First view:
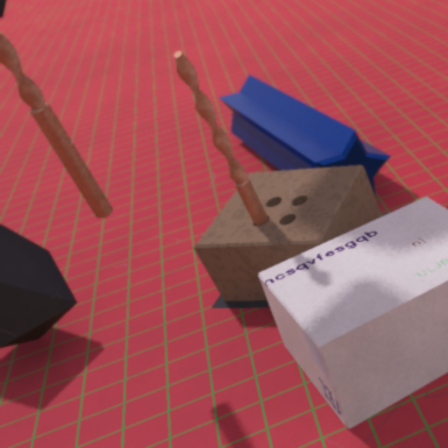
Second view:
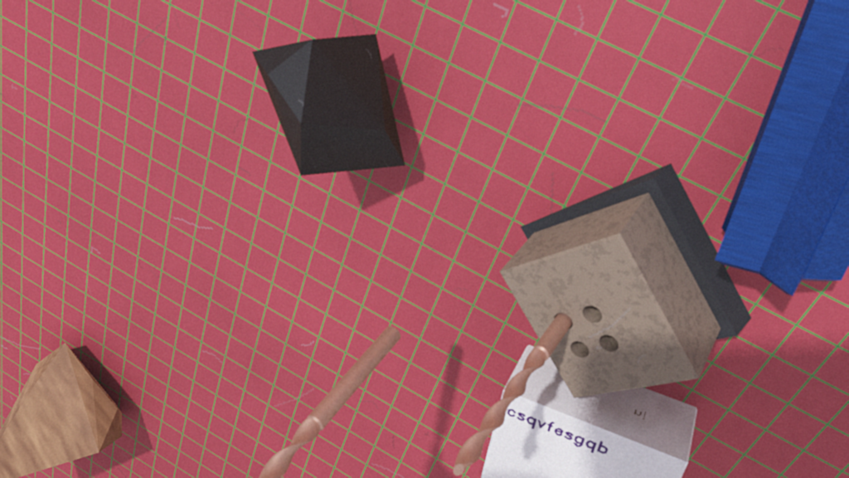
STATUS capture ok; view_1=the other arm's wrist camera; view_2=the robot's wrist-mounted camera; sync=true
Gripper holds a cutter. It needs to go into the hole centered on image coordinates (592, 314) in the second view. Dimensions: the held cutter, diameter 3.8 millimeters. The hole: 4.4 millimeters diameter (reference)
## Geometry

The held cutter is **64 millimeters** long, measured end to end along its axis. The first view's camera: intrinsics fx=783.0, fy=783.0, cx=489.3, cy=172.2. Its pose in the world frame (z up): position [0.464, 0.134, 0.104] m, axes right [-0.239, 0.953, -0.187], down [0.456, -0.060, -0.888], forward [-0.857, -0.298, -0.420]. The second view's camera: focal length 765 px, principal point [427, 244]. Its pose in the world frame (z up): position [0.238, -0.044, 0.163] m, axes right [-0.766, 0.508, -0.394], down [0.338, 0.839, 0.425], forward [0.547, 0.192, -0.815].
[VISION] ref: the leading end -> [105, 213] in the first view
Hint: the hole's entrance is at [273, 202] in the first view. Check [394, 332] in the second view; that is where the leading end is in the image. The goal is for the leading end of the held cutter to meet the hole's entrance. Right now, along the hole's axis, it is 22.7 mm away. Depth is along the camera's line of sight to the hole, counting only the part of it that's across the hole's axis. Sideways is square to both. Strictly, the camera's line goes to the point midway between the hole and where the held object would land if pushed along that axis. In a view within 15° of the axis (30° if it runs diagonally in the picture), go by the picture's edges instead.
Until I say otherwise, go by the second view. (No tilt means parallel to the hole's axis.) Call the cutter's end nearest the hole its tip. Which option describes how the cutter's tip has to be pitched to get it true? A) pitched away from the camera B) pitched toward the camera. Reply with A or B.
A
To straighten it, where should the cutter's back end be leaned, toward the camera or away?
It should be leaned toward the camera.
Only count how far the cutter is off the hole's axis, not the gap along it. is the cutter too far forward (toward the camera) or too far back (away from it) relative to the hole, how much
too far back, 19.8 mm
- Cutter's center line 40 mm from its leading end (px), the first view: [7, 56]
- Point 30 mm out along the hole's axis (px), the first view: [226, 104]
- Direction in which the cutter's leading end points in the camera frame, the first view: [0.17, 0.78, 0.60]
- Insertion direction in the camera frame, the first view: [0.22, 0.80, 0.55]
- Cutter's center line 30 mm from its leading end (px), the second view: [309, 429]
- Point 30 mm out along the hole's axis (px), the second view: [534, 401]
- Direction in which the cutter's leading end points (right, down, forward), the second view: [0.51, -0.54, 0.67]
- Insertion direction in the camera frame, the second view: [0.51, -0.47, 0.71]
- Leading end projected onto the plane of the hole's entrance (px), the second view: [446, 278]
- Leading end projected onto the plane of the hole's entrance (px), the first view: [152, 287]
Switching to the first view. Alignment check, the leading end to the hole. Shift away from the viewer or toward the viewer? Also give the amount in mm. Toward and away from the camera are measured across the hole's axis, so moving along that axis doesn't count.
Away, 9.8 mm
